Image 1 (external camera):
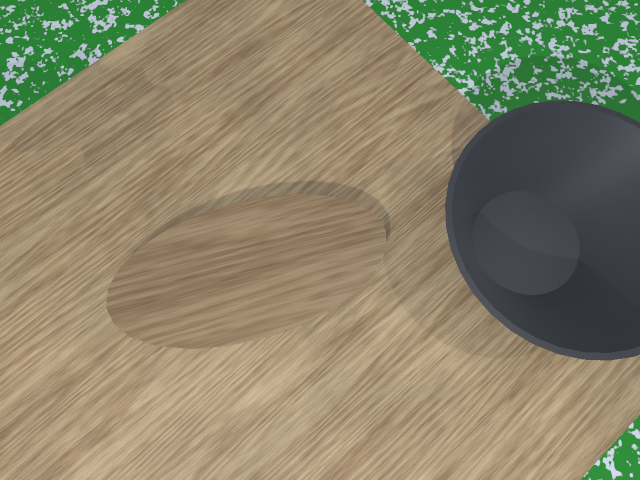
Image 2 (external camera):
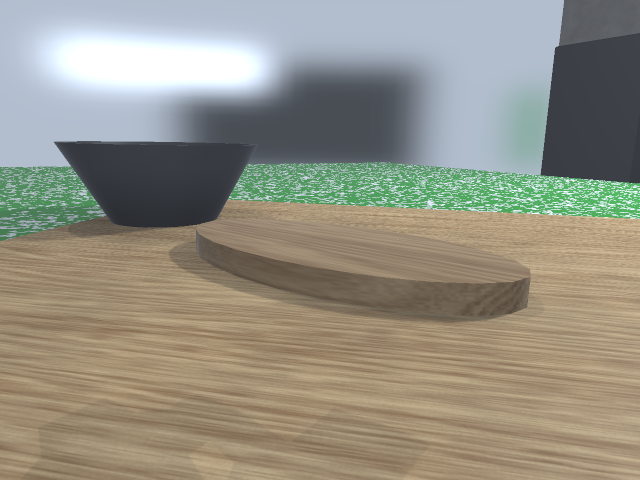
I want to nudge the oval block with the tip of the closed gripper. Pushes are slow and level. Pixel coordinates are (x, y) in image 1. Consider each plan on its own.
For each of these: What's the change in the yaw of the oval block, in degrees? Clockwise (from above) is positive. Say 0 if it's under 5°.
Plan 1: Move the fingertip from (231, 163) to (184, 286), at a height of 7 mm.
-32
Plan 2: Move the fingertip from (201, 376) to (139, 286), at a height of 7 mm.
26
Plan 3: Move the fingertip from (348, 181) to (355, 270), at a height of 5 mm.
30
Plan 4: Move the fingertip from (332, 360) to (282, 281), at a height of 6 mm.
-9
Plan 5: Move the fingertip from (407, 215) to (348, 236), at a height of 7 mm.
0
